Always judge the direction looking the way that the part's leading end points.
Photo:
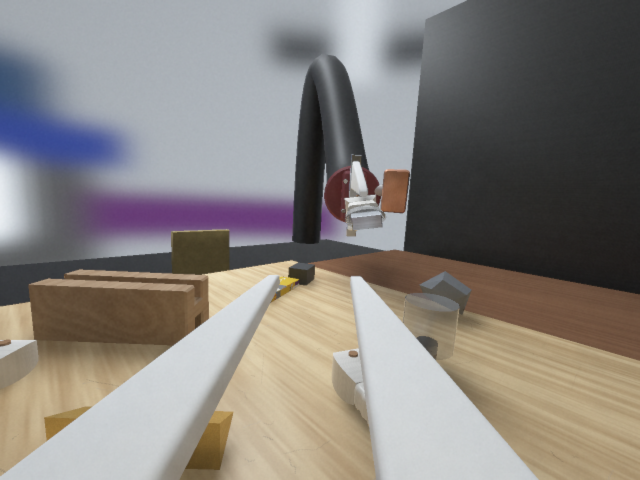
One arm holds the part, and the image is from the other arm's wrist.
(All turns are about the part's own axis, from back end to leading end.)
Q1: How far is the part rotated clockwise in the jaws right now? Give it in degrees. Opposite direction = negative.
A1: +10
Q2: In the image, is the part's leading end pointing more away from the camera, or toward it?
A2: Toward
